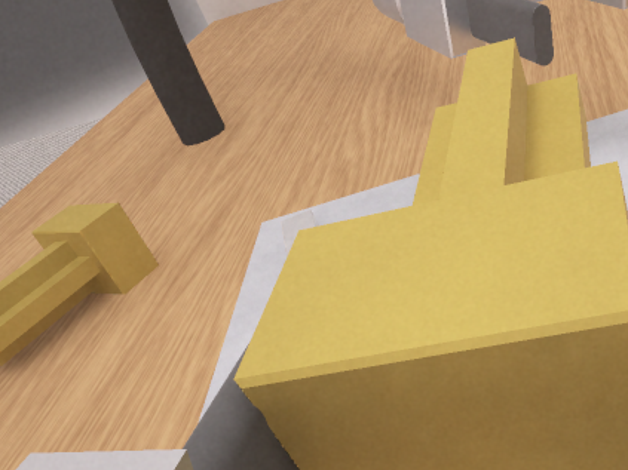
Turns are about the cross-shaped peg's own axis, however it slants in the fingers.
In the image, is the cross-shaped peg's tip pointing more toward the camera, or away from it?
away
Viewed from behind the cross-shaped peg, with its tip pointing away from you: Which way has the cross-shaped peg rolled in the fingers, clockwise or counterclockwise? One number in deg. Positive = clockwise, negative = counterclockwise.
-12
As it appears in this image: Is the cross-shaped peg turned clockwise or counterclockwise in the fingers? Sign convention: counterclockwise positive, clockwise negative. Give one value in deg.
12
